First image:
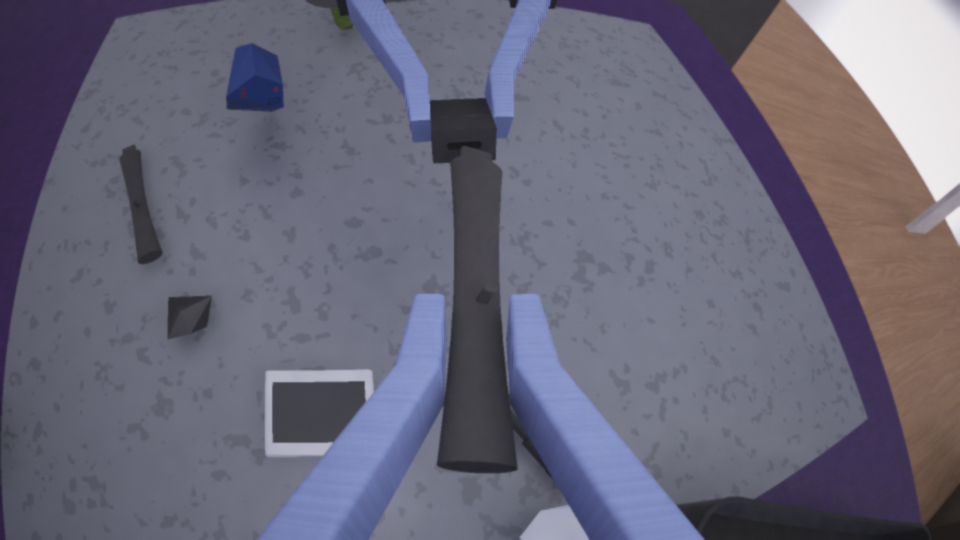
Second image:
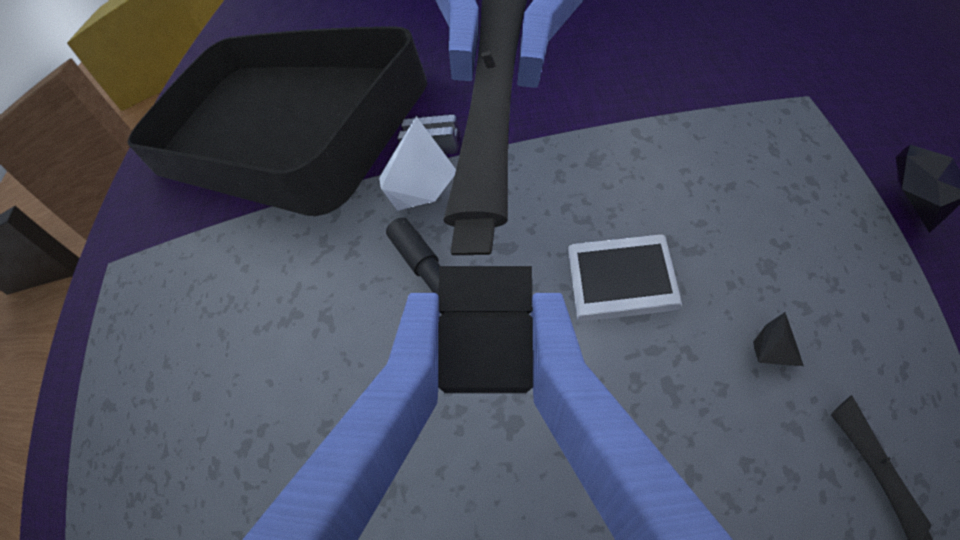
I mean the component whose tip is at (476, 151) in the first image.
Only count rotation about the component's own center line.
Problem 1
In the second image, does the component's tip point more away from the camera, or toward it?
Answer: Toward

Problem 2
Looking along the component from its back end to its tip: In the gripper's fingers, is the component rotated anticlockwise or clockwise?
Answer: Clockwise

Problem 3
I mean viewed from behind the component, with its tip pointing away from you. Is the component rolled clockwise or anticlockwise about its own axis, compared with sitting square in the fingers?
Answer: Clockwise
